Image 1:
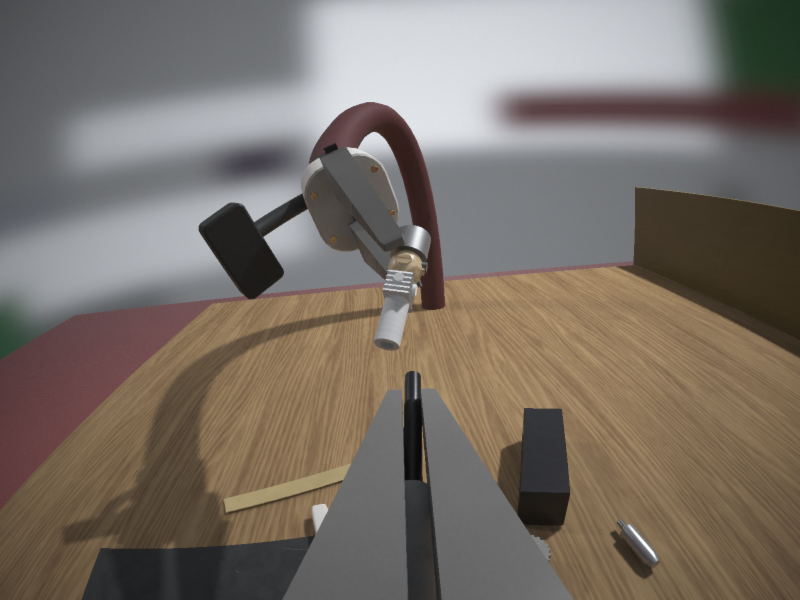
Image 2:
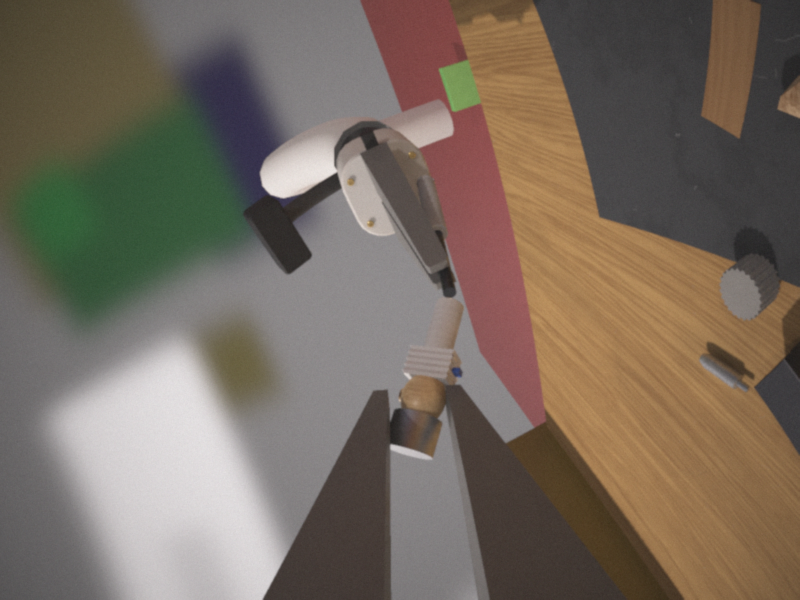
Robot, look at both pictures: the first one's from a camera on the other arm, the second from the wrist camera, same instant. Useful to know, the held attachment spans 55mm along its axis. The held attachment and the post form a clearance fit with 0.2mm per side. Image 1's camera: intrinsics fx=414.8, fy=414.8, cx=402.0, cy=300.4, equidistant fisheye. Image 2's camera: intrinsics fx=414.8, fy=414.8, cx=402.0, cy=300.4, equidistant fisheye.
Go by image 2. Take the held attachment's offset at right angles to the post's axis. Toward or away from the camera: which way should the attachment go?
Away from the camera
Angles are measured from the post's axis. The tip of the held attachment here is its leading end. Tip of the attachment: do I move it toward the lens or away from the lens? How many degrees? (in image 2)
Away from the lens, 16°
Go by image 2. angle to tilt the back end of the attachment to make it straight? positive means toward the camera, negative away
+16°
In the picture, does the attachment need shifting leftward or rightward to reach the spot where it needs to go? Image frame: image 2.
It needs shifting rightward.
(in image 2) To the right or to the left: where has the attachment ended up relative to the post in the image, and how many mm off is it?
To the left, 1 mm
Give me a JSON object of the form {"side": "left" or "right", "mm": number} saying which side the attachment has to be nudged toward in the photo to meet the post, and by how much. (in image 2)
{"side": "right", "mm": 1}
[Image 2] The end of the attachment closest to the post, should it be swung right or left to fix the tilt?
It should be swung left.
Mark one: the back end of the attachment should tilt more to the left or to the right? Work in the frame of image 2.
right
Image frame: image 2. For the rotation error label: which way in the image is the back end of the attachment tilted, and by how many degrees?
Left, 23°
